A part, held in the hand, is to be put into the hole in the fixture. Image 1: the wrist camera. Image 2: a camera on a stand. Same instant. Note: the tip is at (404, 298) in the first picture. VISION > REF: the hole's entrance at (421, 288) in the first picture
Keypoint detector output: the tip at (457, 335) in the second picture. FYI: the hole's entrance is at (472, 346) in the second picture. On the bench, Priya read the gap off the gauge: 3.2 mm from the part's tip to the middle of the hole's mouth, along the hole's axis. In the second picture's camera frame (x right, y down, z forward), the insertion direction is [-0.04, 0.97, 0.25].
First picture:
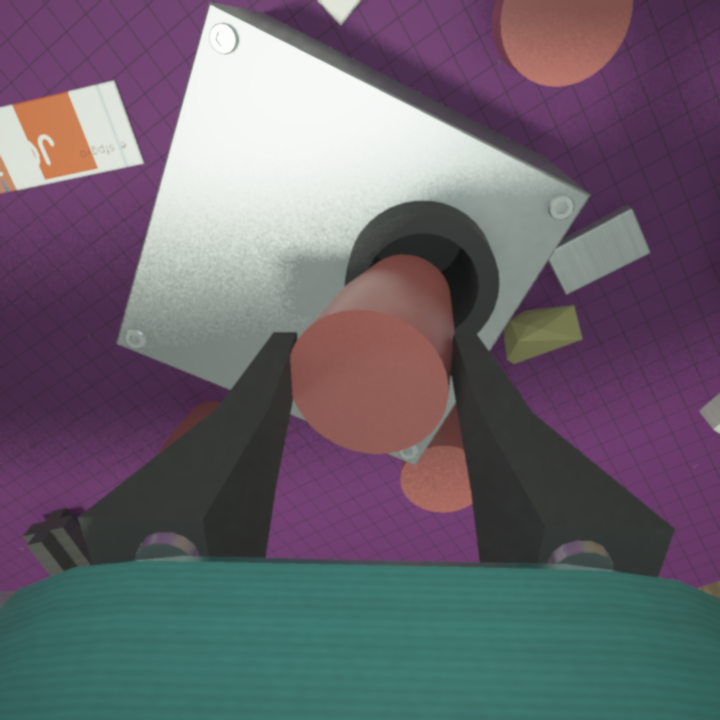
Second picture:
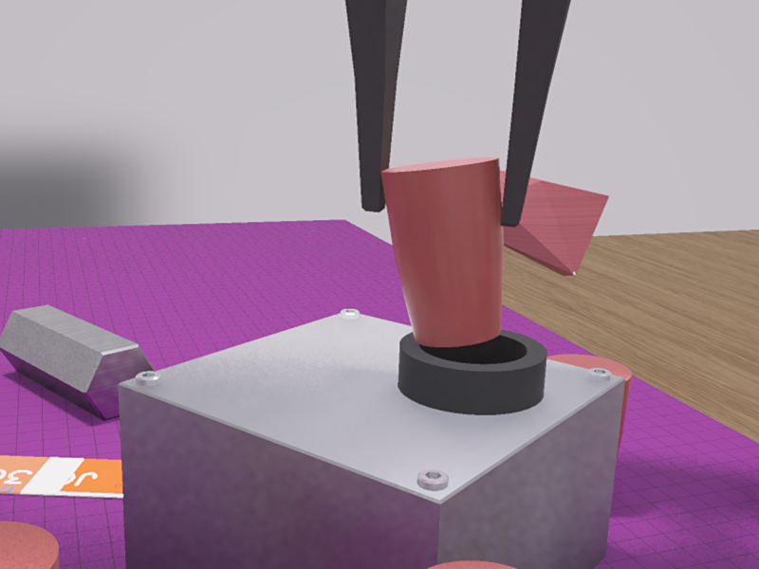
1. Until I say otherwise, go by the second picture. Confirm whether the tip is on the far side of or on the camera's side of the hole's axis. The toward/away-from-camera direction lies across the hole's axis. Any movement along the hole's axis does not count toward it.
camera's side

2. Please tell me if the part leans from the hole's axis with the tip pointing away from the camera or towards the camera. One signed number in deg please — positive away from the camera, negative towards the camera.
-2

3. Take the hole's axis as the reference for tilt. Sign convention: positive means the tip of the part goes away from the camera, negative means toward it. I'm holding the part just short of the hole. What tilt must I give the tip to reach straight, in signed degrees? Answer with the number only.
2

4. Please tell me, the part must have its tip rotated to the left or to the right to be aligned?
To the left.

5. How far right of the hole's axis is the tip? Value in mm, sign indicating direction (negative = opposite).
-4.2
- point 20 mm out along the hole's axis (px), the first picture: (423, 322)
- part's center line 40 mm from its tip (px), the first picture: (371, 373)
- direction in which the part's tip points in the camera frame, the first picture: [0.23, -0.45, 0.87]
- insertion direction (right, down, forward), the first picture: [0.06, -0.48, 0.88]
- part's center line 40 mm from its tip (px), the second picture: (441, 184)
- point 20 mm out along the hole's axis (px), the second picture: (477, 273)
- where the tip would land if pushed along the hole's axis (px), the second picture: (456, 346)
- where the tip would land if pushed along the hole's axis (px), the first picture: (404, 293)
